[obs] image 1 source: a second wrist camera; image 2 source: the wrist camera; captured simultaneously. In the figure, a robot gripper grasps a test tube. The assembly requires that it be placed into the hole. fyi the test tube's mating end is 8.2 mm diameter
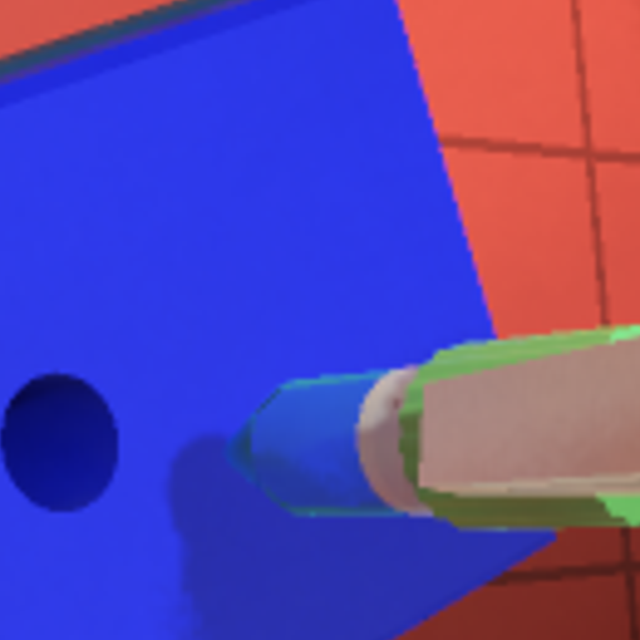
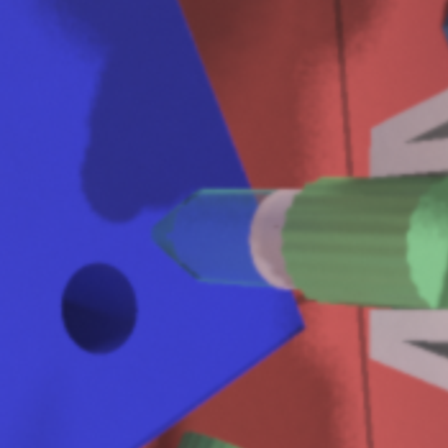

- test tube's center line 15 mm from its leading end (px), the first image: (385, 442)
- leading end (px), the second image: (159, 233)
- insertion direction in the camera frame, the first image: [-0.71, -0.06, 0.70]
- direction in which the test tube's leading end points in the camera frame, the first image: [-0.67, -0.06, 0.74]
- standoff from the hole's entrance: 9.4 mm
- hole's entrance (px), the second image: (100, 308)
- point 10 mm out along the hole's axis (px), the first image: (153, 437)
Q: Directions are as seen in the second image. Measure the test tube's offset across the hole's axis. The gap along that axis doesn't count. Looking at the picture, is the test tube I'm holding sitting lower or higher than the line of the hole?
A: higher
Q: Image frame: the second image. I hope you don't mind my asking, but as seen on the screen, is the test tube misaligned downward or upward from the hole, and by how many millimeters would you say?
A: Upward, 6.8 mm
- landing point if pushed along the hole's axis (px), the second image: (100, 237)
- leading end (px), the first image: (238, 452)
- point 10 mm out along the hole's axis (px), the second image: (163, 308)
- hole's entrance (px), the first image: (61, 443)
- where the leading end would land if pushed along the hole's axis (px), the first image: (149, 456)
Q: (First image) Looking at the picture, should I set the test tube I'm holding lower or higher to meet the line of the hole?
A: higher
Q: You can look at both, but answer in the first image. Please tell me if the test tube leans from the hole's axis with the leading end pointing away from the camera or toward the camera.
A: away
